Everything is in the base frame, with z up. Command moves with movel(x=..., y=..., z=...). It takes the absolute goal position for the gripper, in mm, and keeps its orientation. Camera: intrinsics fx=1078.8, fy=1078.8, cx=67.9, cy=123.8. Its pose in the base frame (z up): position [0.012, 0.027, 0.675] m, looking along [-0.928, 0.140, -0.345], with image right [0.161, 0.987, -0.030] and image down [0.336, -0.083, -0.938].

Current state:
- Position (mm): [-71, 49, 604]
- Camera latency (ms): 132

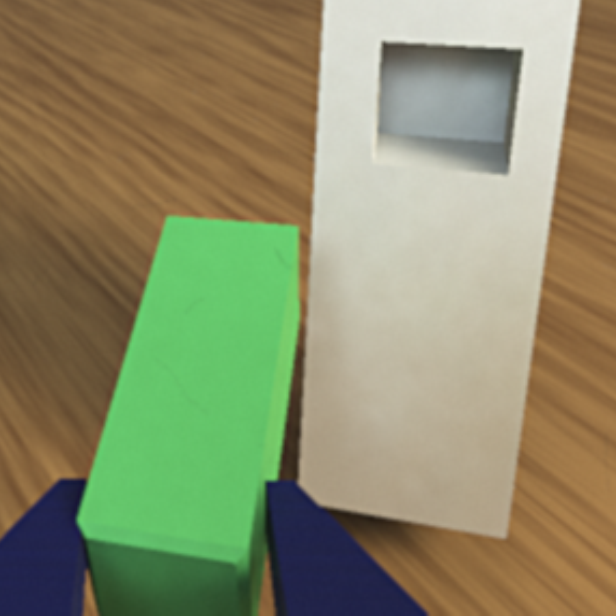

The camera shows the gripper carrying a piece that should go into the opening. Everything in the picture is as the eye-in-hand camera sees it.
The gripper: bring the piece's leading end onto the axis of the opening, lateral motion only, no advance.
movel(x=-61, y=69, z=621)
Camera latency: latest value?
132 ms
